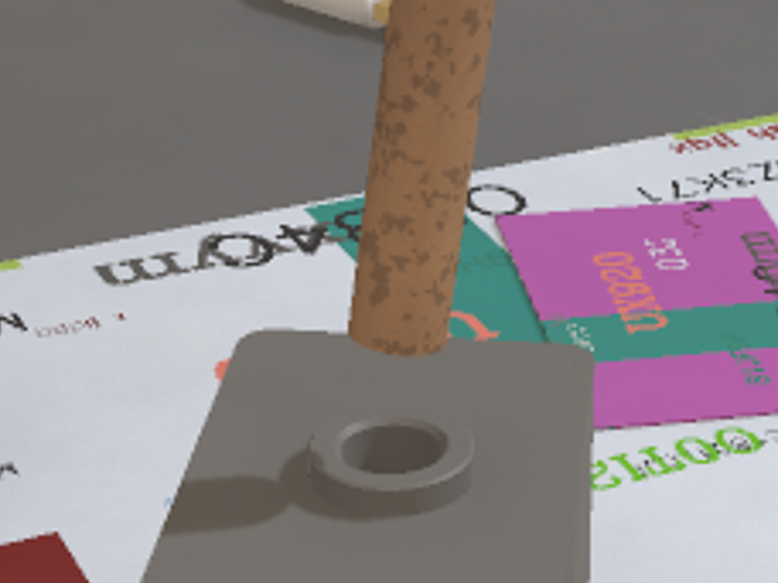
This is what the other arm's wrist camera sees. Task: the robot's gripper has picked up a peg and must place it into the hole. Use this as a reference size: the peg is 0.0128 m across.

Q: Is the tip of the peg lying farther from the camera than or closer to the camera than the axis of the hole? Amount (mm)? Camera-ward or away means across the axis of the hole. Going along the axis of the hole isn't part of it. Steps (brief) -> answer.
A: Tip at [397, 336], hole at [391, 444]
Gap along the axis ≈ 17.0 mm
Pushed straight in, it lands at [398, 451]
Its miss has a component of 6.6 px closer to the camera
Scale that way ≈ 3.83 px/mm
Offset = 6.6 / 3.83 = 1.7 mm
=> 1.7 mm closer
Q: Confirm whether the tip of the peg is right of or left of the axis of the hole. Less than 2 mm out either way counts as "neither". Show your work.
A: Tip at [397, 336], hole at [391, 444]
Gap along the axis ≈ 17.0 mm
Pushed straight in, it lands at [398, 451]
Its miss has a component of 7.3 px right
Scale that way ≈ 7.63 px/mm
Offset = 7.3 / 7.63 = 1.0 mm
=> neither
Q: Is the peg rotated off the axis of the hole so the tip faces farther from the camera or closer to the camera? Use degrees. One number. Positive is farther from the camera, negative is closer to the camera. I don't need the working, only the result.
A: -5
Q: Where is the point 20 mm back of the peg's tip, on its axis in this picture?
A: [417, 190]
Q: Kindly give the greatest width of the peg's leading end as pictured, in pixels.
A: 99
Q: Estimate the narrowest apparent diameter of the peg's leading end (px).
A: 37
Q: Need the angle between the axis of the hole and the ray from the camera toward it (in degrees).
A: 60
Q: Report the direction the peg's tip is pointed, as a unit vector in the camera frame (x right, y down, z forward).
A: [-0.15, 0.93, 0.35]
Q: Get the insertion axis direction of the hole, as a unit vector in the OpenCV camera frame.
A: [-0.02, 0.90, 0.45]
